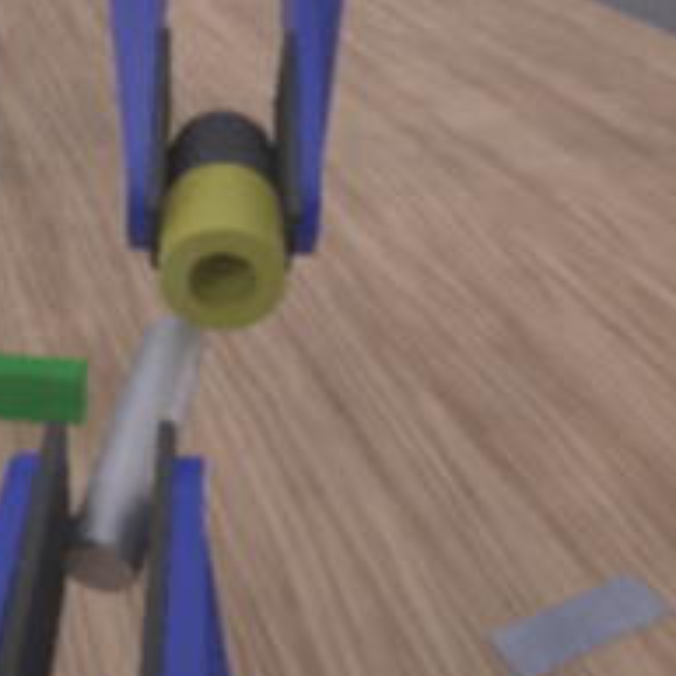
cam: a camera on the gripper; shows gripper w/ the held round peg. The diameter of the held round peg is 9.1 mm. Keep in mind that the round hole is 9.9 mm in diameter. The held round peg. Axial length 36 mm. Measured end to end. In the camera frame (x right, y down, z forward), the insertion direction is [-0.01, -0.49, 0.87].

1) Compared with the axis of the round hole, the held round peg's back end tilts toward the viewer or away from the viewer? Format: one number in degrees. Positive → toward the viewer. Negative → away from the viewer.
-3

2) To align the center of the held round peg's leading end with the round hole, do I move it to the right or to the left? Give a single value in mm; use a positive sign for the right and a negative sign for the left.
6.3

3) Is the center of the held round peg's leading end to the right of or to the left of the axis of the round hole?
Left

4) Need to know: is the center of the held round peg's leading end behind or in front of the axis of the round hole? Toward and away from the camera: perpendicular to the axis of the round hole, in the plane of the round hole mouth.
Behind

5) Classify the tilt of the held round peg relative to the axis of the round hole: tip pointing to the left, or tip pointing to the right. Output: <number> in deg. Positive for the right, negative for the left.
11

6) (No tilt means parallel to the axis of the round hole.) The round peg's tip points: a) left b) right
b
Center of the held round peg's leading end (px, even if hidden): [175, 338]
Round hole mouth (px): [222, 281]
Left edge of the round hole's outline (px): [186, 280]
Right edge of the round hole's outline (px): [258, 282]
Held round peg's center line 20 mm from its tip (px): [137, 453]
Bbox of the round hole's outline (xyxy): [186, 252, 258, 309]
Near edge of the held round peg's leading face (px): [175, 317]
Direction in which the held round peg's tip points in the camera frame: [0.18, -0.52, 0.83]
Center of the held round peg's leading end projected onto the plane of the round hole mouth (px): [175, 328]
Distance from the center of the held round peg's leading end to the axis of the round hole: 10.7 mm
